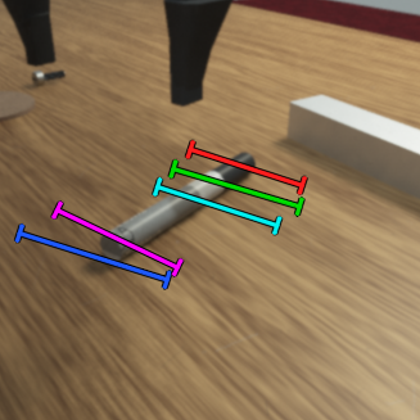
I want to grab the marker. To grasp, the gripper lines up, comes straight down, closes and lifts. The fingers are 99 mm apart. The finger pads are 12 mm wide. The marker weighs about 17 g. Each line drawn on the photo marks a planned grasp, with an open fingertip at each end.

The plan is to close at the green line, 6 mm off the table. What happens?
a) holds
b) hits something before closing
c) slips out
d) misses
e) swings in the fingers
a
